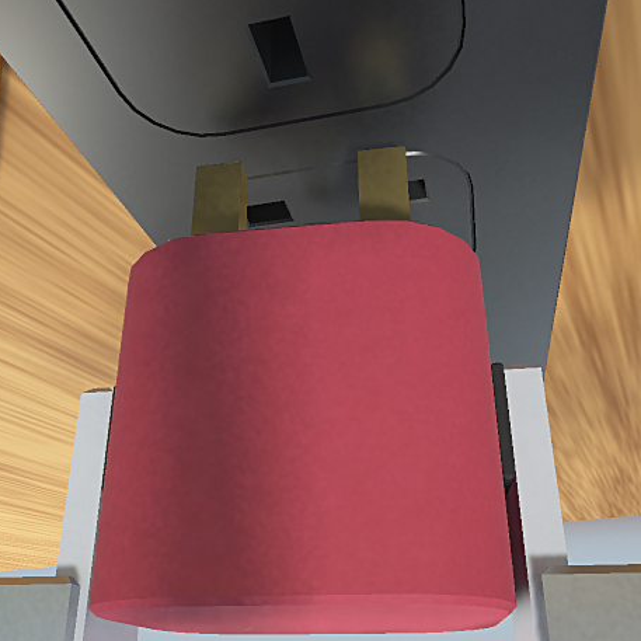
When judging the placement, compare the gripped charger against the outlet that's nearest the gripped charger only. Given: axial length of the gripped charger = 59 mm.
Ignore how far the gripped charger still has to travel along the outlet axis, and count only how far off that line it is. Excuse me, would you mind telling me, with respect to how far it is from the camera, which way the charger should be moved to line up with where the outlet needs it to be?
Farther from the camera
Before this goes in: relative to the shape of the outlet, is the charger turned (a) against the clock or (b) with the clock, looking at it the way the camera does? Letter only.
b
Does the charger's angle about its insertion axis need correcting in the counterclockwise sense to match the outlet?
Yes.
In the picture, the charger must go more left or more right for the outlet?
More right
